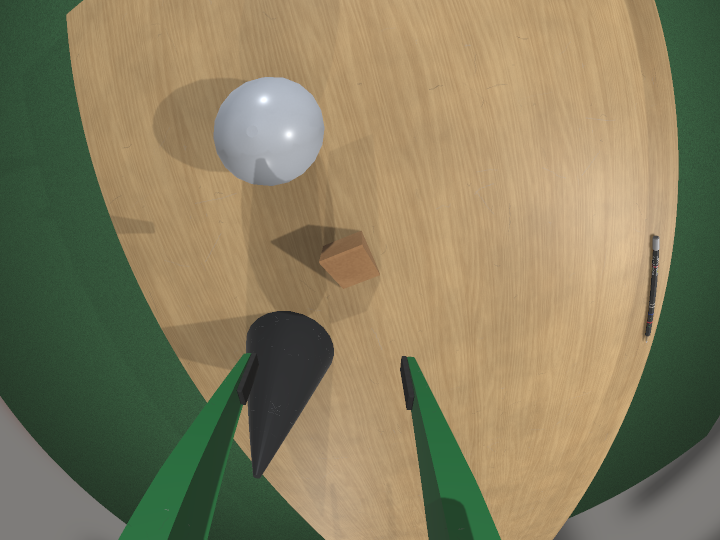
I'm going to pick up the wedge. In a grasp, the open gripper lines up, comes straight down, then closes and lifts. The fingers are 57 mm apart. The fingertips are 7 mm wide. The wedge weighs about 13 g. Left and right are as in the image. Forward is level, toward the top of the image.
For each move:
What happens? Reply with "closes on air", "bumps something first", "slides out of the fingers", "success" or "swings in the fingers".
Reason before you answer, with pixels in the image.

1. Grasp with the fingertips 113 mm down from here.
Open fingertips: (300, 256) and (381, 257)
Their height above the table: 20 mm
Way in: clear.
The fingers overlap it by 12 mm from their tips.
Width at the pads: 35 mm
Once gripped, the pads press on it about 15° from head-on.
Weight: about 13 g
Center of mass: (349, 259), 8 mm horizontally from the middle of where it's gripped
The pads can hold that.
Answer: success
